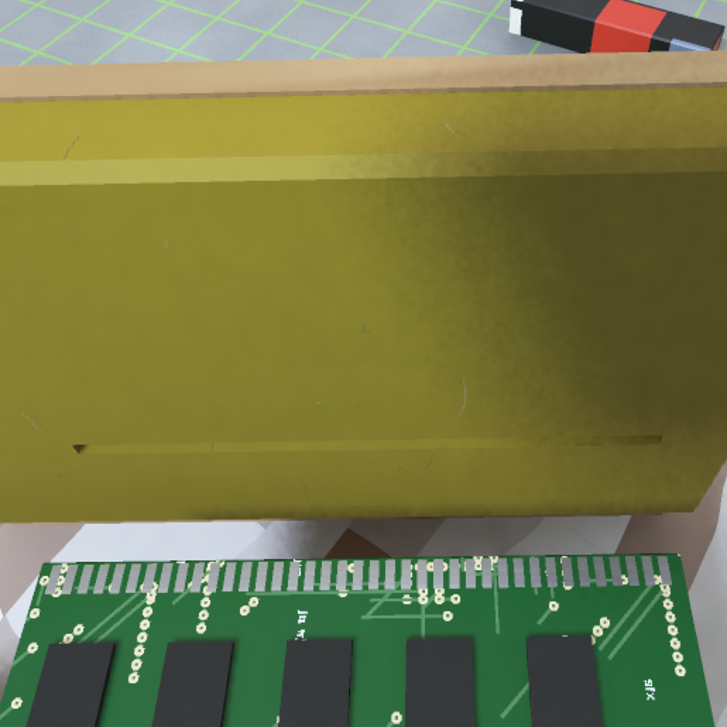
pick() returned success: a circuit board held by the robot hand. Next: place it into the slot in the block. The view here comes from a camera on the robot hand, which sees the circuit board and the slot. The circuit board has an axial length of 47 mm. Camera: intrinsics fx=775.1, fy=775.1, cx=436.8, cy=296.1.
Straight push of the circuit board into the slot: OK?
Yes. It's lined up and straight, so push it straight in.
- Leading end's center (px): [360, 559]
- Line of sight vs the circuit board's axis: 71°
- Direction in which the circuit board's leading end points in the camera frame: [-0.01, -0.79, 0.61]
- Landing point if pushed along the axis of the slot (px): [366, 445]
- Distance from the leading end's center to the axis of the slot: 0.2 mm
